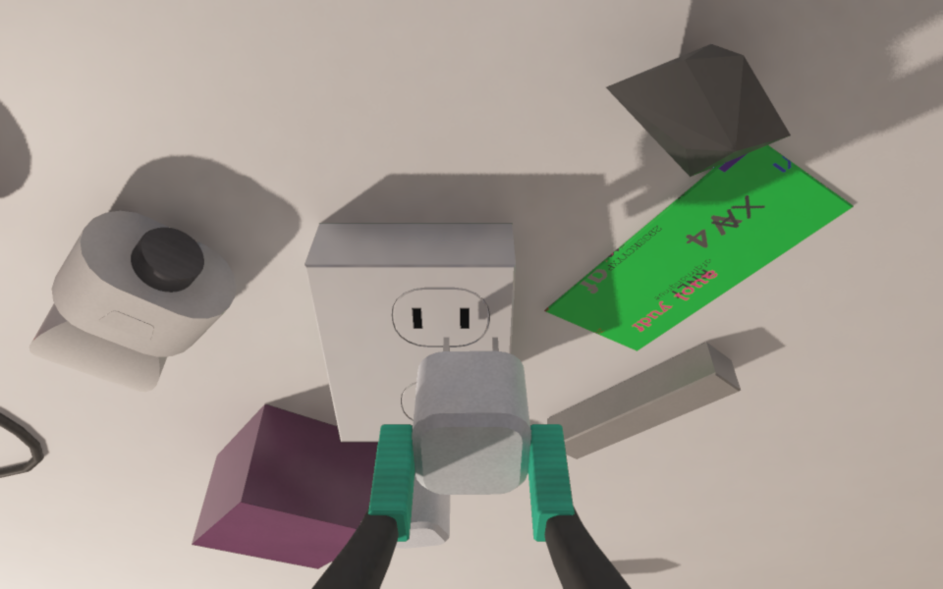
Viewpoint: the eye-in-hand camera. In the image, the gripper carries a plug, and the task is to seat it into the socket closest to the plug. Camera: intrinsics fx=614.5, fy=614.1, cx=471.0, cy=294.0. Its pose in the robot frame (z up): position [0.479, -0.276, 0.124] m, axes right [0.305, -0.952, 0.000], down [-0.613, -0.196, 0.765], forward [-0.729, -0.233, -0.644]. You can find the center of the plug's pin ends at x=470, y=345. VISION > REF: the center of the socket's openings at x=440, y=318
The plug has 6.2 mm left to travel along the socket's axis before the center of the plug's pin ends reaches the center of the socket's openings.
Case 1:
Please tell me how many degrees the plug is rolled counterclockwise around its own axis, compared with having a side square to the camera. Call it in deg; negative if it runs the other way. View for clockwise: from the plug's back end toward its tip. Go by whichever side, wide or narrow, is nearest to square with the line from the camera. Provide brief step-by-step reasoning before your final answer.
Across its tip, its midline runs from x=443, y=345 to x=497, y=345
Square to the camera, that would run from x=443, y=345 to x=497, y=345
So it's rolled about 0°
=> 0

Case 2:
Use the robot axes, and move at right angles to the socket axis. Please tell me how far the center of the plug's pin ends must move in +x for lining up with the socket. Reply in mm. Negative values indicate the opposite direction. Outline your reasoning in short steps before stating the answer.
Move right ≈ -8.2 mm, along [0.27, -0.96, 0.01]
Move away from the camera ≈ -3.7 mm, along [-0.94, -0.26, 0.20]
x: -8.2 × 0.27 + -3.7 × -0.94 = 1.3 mm
=> +1.3

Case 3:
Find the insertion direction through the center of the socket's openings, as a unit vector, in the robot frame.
[-0.19, -0.06, -0.98]

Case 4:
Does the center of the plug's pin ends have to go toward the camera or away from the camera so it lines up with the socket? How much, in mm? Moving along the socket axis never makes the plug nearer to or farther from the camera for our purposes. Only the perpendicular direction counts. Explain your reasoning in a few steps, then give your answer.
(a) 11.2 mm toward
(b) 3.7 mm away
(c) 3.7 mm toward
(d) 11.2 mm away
Tip at x=470, y=345, socket at x=440, y=318
Gap along the axis ≈ 6.2 mm
Pushed straight in, it lands at x=470, y=329
Its miss has a component of 10.2 px away from the camera
Scale that way ≈ 2.79 px/mm
Offset = 10.2 / 2.79 = 3.7 mm
=> c

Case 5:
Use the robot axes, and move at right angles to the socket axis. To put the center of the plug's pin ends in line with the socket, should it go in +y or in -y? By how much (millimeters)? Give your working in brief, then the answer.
Move right ≈ -8.2 mm, along [0.27, -0.96, 0.01]
Move away from the camera ≈ -3.7 mm, along [-0.94, -0.26, 0.20]
y: -8.2 × -0.96 + -3.7 × -0.26 = 8.8 mm
=> +y, 8.8 mm

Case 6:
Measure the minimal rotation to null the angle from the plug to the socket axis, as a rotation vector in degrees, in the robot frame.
[0, -2, 0]

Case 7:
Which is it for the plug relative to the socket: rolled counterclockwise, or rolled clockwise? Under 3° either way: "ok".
ok

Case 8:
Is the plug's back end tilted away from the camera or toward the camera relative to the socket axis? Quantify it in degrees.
toward, 2°

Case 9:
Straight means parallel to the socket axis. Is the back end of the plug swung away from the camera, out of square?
No

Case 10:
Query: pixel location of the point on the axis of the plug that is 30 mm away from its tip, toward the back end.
x=471, y=433

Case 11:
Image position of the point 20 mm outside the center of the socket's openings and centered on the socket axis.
x=437, y=372

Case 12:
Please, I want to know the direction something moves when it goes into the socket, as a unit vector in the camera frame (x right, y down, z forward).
[0.00, -0.62, 0.78]

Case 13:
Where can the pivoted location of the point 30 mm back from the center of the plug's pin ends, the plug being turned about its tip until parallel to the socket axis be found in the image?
x=470, y=436

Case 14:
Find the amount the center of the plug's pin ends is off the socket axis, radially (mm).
8.9 mm
